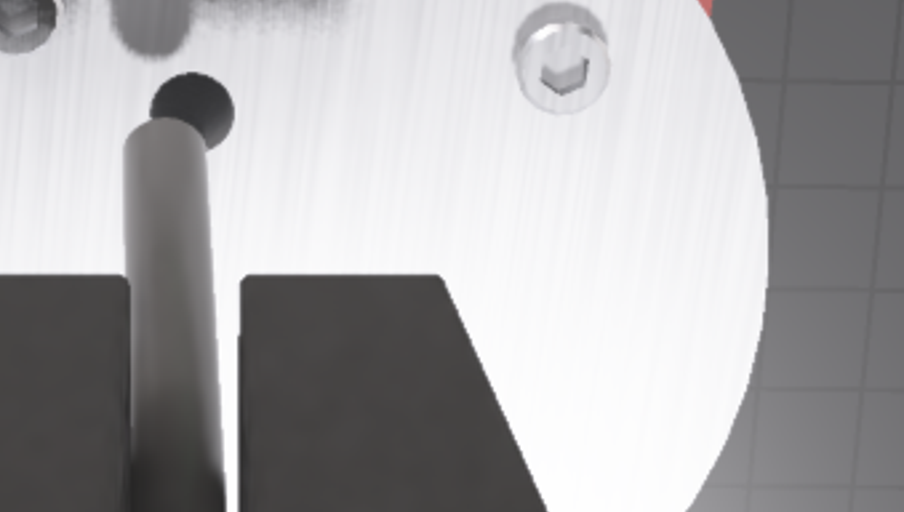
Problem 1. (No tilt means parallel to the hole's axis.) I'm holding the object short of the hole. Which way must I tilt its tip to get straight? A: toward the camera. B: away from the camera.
B
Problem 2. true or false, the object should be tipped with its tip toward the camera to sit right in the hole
false
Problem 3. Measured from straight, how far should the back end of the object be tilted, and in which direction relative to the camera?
15°, toward the camera
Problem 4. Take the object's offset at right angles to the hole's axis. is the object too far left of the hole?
yes
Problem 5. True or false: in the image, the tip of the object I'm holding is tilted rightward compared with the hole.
False
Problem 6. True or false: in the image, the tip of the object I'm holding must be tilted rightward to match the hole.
True
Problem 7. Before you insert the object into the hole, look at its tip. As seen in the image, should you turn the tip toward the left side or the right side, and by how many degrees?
The right side, 2 degrees
